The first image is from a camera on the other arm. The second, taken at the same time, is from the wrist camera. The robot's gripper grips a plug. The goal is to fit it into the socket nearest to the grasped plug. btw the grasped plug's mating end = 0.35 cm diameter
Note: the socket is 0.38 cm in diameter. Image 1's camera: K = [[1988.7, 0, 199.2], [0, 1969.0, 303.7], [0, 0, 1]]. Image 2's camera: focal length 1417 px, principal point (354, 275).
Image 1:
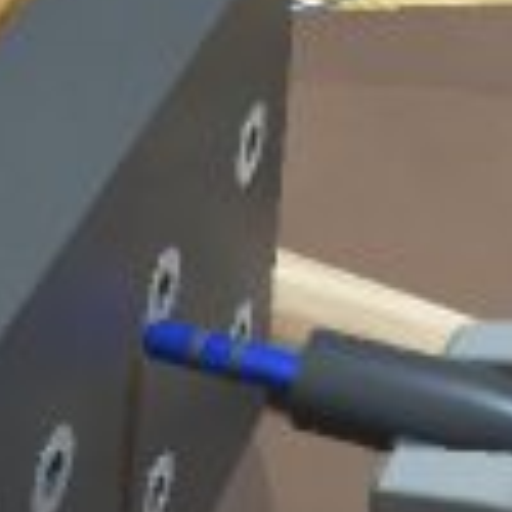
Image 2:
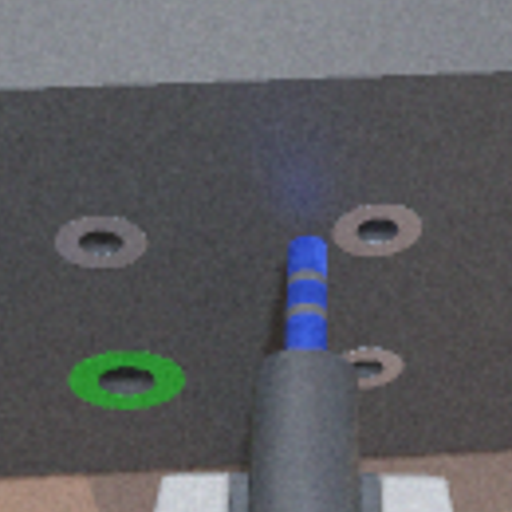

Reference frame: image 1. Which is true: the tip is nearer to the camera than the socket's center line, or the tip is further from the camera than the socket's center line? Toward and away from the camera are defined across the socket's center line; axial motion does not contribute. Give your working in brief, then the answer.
Image 1: tip at (150, 337), socket at (162, 291)
Image 2: tip at (307, 244), socket at (377, 230)
Let g be the gap along the axis, d the offset away from image 1's camera, and s the offset downward in image 1
s ≈ 4.0 mm
In image 1 it looks -0.1 mm out along the axis: 0.97 g + 0.26 d = -0.1
In image 2 it looks -6.2 mm across the axis (right is positive): 0.67 d - 0.74 s = -6.2
Solving: g = 1.2 mm, d = -4.8 mm
=> Nearer

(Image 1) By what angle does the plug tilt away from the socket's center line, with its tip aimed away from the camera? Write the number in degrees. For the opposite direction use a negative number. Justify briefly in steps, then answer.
If it were straight, the plug would be seen about 75° from end-on
It's seen about 70° from end-on
Its rear end leans 75 - 70 = 5° nearer to the camera, so its tip points further from the camera
=> +5
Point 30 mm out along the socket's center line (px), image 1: (507, 375)
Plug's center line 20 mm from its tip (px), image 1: (378, 395)
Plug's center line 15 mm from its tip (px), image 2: (305, 387)
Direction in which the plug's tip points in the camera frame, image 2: [-0.01, -0.79, 0.61]
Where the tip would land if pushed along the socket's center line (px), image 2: (307, 232)
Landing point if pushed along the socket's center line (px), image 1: (136, 333)
